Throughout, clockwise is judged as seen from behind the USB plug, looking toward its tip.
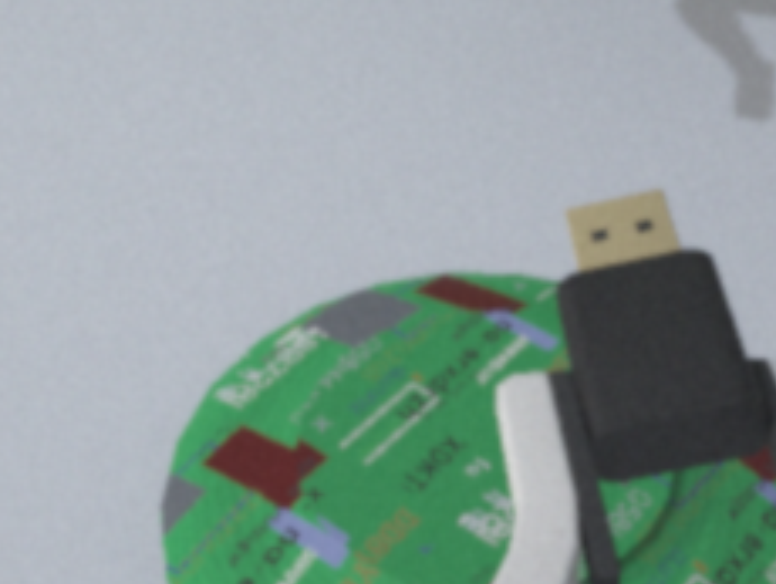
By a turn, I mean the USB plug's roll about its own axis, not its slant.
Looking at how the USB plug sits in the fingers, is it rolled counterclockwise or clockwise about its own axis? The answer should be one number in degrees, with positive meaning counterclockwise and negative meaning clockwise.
12.2
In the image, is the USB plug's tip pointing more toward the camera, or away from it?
away
